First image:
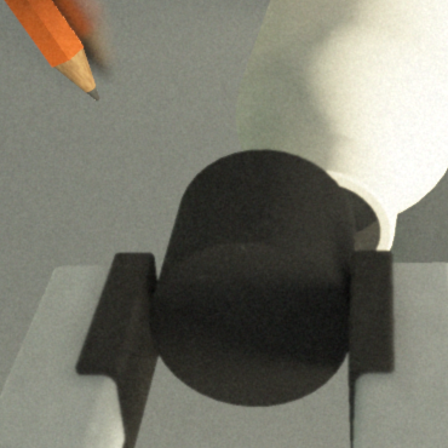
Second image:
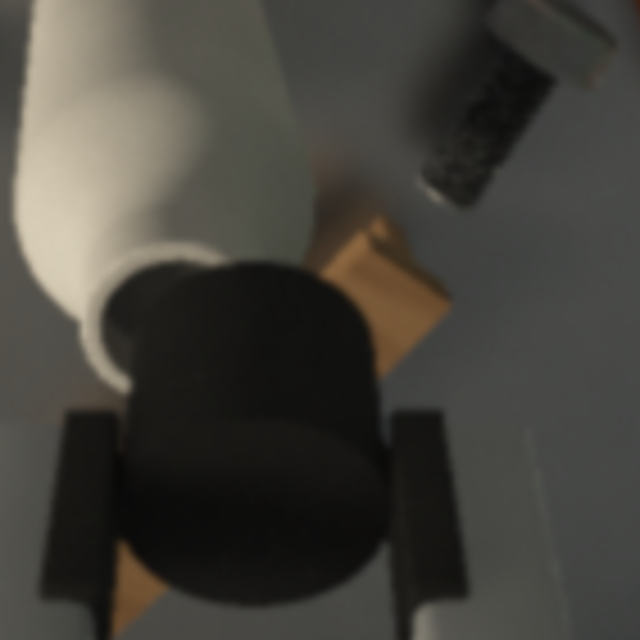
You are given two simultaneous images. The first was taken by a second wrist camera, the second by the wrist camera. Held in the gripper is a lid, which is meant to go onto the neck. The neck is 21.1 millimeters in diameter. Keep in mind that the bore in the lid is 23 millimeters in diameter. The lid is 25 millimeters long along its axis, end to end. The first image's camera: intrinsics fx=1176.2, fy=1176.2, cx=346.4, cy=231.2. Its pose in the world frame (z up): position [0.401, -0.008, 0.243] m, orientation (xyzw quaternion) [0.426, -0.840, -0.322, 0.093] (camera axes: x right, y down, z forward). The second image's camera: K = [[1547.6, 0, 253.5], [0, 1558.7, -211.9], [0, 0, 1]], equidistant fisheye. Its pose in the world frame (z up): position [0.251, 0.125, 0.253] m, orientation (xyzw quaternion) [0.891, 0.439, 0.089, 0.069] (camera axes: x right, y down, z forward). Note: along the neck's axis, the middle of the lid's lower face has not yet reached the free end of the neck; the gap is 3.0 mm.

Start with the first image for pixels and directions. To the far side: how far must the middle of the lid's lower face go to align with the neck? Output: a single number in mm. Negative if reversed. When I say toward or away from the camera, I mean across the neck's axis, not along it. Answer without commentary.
0.2
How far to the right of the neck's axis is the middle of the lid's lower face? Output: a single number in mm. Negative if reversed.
-8.4
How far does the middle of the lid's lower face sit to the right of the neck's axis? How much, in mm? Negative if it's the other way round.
-8.4
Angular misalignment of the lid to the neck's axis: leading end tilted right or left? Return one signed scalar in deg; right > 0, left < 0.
-4
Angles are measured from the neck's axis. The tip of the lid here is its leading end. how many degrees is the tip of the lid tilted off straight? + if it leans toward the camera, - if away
-8°
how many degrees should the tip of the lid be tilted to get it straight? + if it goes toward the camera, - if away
+8°
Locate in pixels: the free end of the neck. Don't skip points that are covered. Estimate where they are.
(323, 228)
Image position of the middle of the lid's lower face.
(266, 227)
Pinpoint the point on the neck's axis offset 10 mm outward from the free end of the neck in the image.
(314, 271)
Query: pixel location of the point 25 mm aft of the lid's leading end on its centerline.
(250, 327)
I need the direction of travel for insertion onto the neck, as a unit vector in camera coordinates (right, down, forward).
[0.12, -0.62, 0.78]
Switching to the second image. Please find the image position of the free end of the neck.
(177, 327)
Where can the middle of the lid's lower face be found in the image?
(254, 355)
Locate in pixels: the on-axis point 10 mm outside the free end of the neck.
(183, 377)
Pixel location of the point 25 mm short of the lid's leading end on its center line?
(254, 517)
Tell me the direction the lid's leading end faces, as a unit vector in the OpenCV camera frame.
[0.00, -0.32, 0.95]
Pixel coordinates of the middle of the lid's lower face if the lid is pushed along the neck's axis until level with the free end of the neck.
(251, 340)
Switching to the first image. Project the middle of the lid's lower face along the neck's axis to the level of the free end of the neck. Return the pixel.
(269, 214)
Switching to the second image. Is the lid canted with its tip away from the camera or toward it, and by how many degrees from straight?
Tip toward the camera, 6°
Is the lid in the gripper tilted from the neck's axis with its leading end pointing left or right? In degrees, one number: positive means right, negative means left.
6
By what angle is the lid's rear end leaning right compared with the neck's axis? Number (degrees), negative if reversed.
-6
